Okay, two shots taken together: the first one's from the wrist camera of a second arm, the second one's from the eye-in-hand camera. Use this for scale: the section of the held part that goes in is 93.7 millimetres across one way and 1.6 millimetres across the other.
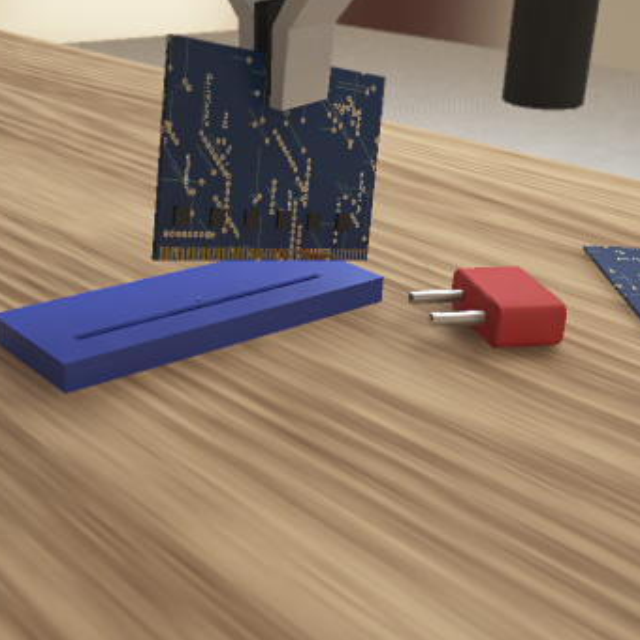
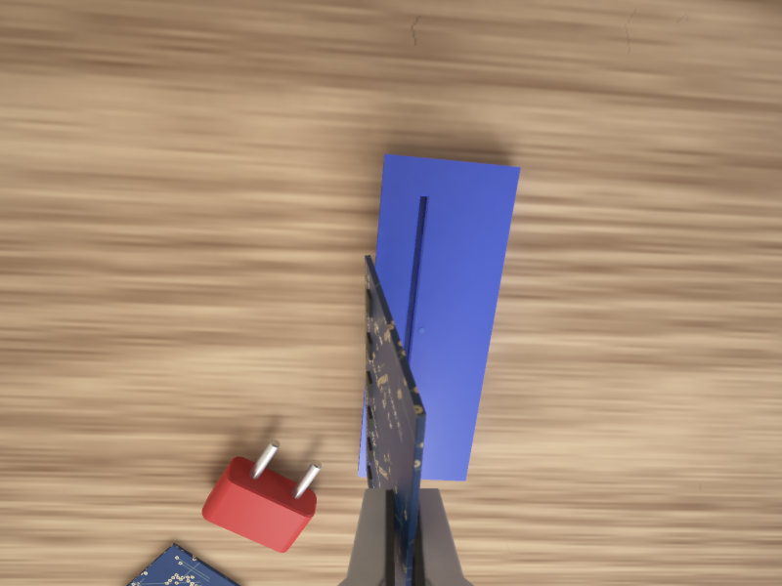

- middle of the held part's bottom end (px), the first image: [269, 260]
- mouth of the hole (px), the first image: [207, 304]
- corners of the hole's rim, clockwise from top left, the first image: [79, 335], [311, 275], [316, 277], [83, 337]
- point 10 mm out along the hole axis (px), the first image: [207, 274]
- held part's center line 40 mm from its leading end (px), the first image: [281, 129]
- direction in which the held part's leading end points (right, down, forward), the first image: [-0.08, 0.98, 0.16]
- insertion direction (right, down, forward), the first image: [-0.03, 0.92, 0.40]
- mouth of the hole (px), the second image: [409, 329]
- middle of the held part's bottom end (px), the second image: [367, 382]
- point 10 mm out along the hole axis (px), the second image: [411, 340]
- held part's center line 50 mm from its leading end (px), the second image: [398, 525]
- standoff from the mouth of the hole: 15.8 mm
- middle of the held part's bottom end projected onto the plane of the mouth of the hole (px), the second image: [368, 361]
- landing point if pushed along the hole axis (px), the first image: [267, 308]

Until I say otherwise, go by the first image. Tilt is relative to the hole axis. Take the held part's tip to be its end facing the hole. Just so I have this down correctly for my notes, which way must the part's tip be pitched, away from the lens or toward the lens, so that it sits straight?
Away

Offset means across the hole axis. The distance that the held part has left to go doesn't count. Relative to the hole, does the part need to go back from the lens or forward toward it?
Back from the lens, 2.2 mm.

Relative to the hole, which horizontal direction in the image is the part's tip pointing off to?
Left

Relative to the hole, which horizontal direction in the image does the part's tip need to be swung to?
Right

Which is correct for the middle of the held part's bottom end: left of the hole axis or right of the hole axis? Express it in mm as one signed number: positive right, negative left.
19.3

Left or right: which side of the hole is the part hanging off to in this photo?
right

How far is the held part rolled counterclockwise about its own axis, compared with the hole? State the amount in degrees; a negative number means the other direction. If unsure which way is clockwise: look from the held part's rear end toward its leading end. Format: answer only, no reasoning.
5

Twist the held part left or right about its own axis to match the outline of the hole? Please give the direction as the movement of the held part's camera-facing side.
left
